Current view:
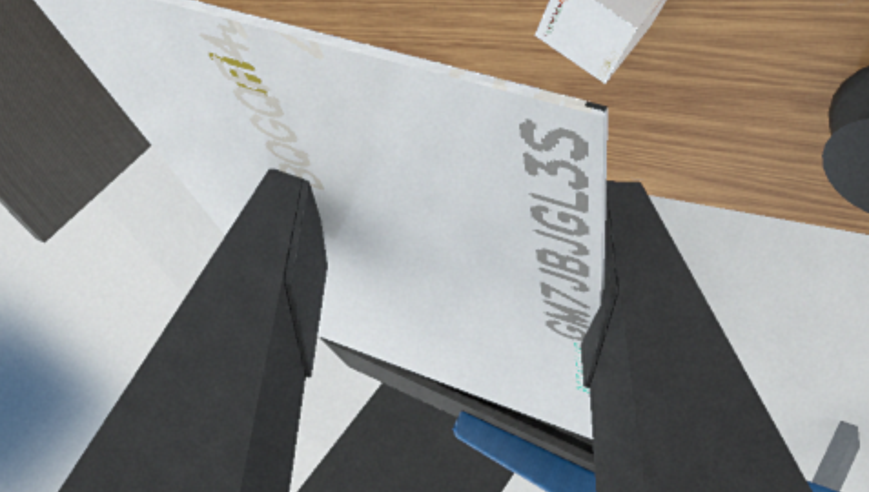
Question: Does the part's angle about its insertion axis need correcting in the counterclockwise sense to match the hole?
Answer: No.

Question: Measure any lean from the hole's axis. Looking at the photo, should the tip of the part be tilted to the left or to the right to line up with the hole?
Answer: To the left.

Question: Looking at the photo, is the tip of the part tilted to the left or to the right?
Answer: To the right.

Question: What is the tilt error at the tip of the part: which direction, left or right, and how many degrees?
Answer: Right, 6.8°

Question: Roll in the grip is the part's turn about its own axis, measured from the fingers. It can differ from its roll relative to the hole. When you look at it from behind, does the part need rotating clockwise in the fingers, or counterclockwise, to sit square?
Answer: counterclockwise

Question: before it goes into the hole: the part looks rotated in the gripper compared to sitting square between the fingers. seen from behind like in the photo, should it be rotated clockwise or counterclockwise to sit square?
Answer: counterclockwise

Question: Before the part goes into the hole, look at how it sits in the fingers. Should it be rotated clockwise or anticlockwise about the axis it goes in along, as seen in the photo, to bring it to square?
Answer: It should be rotated anticlockwise.

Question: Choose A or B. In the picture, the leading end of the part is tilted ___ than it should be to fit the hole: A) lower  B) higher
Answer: A

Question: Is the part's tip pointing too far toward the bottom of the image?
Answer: Yes

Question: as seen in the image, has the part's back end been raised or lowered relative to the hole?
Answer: it's been raised.

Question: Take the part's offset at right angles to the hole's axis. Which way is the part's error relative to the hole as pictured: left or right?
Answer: Left
